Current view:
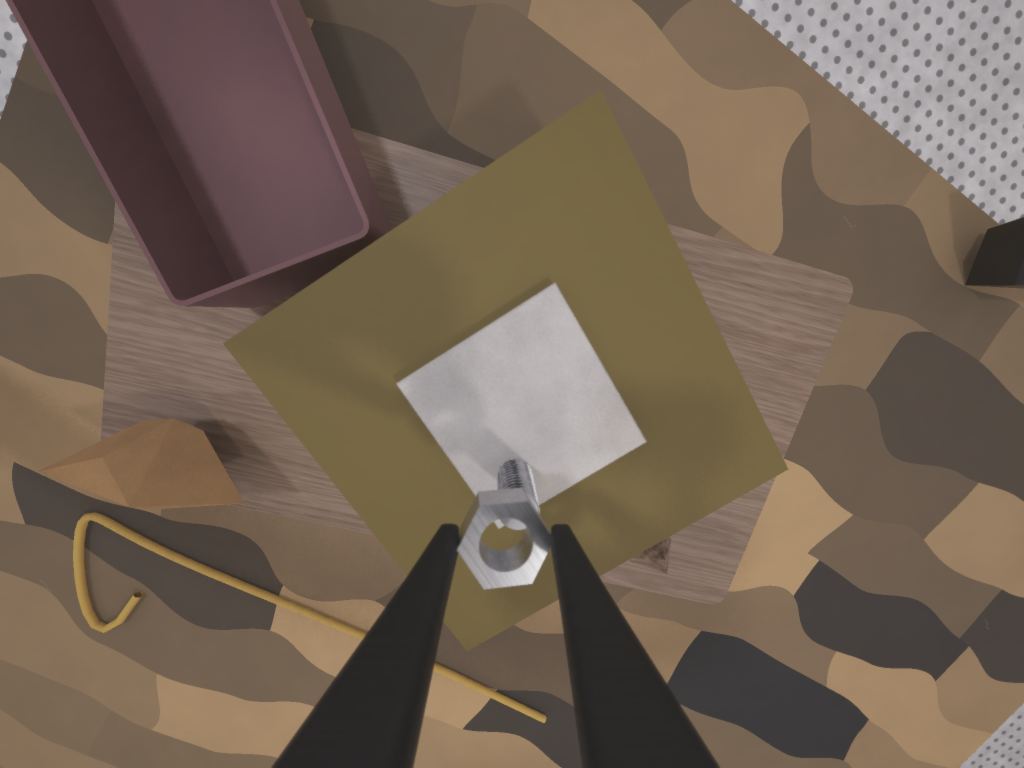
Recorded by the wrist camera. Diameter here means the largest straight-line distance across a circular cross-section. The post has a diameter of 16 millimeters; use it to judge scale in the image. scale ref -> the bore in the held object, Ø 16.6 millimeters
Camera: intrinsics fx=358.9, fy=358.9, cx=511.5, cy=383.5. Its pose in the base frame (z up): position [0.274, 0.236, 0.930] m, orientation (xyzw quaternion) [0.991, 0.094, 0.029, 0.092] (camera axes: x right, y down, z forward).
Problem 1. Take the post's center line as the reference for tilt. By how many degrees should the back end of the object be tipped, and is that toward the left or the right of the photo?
5°, toward the left.
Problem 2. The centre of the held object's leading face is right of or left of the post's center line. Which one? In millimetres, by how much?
6 mm left
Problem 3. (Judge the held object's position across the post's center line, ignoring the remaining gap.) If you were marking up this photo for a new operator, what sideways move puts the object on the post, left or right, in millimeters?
Right, 6 mm
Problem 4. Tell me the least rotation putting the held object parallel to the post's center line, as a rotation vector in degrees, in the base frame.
[10, -3, 0]
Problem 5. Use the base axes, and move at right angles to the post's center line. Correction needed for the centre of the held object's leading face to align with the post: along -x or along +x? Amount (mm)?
7 mm +x
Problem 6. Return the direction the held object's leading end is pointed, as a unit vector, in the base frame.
[-0.05, -0.18, -0.98]
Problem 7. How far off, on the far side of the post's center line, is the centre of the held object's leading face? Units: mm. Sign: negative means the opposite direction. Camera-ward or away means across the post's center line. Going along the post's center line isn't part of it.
-2
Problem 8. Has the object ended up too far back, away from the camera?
No
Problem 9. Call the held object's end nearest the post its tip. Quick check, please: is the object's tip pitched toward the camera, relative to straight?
No
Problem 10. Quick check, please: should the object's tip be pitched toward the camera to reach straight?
Yes
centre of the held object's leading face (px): [501, 526]
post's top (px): [518, 512]
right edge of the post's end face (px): [538, 510]
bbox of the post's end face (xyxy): [499, 494, 538, 529]
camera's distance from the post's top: 14.2 cm
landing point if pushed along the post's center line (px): [501, 509]
